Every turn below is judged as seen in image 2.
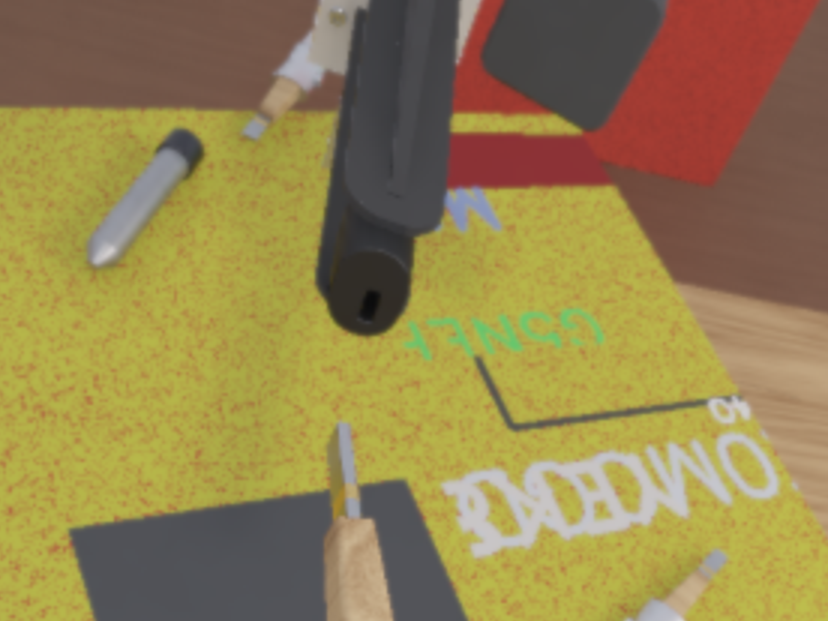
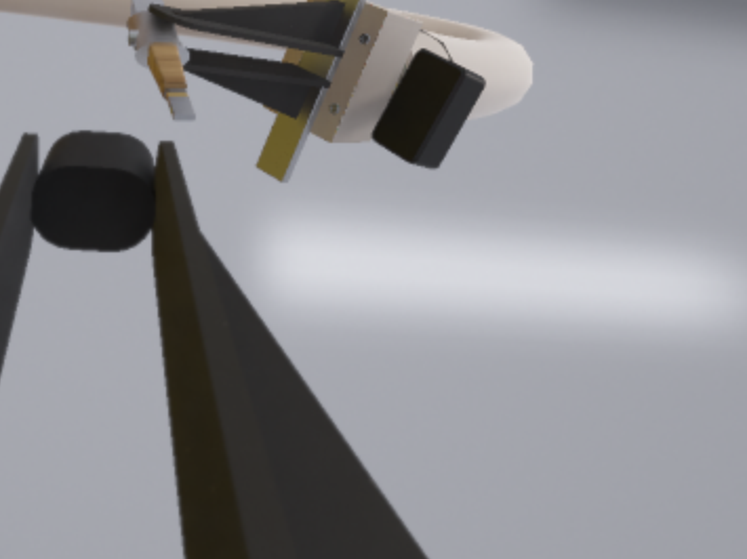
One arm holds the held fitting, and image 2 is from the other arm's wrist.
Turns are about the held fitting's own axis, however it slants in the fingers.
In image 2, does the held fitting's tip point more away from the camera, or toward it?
Toward
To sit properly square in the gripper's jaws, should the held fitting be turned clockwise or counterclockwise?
Clockwise
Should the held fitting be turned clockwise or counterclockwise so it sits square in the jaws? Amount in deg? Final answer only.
Clockwise, 18°
